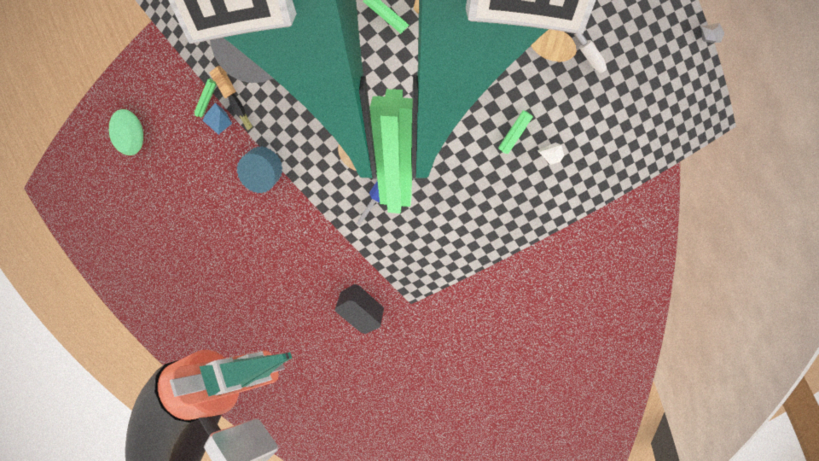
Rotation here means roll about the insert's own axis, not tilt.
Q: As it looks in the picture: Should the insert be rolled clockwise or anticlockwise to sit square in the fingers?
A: anticlockwise
